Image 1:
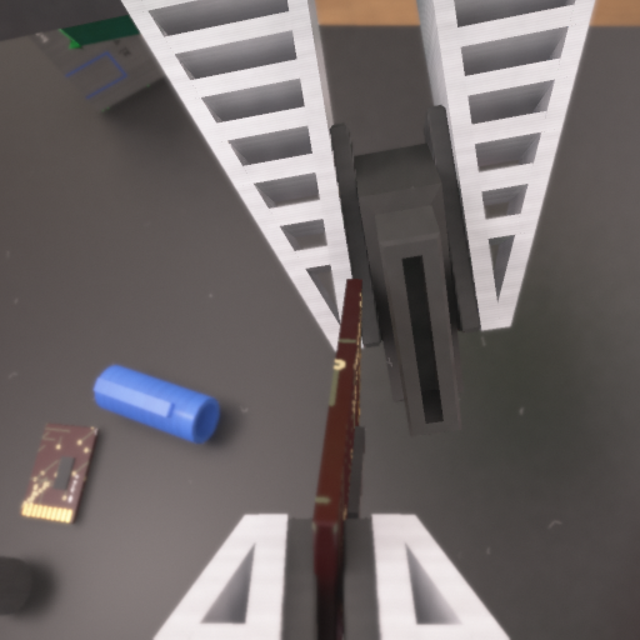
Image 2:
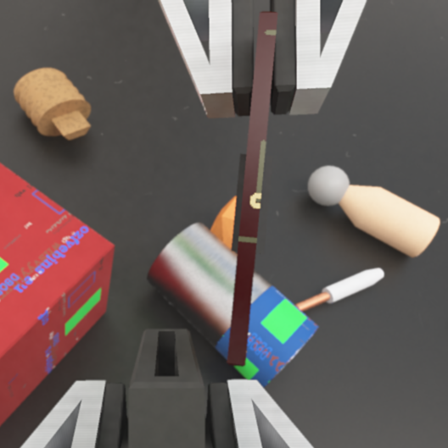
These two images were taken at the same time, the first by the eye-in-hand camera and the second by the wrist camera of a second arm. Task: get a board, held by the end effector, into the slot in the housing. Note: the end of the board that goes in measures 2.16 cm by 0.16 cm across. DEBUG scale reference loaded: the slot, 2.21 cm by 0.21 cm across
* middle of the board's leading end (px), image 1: (353, 362)
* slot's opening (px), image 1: (424, 345)
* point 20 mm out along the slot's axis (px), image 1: (451, 479)
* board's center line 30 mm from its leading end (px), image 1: (328, 603)
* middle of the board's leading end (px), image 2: (239, 343)
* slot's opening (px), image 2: (166, 349)
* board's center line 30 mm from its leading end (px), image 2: (264, 73)
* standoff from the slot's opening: 0 mm
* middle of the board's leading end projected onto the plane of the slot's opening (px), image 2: (239, 347)
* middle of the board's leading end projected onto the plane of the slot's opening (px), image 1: (353, 360)
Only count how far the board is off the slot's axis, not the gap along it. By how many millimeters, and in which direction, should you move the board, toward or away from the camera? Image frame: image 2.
1 mm toward the camera
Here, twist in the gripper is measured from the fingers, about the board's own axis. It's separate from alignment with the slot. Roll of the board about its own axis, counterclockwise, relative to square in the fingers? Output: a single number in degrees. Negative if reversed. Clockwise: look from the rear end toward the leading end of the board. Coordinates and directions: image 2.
0
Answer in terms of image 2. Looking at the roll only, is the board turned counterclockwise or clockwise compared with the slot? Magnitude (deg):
clockwise, 10°
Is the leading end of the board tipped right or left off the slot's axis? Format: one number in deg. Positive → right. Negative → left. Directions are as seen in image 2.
-6
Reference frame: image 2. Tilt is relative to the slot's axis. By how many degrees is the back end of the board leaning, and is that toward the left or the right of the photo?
6°, toward the right.
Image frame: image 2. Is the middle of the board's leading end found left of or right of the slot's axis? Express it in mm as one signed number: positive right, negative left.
8
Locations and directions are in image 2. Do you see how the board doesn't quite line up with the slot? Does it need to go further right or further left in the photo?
It needs to go further left.
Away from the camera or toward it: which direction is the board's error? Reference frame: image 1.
Away from the camera.
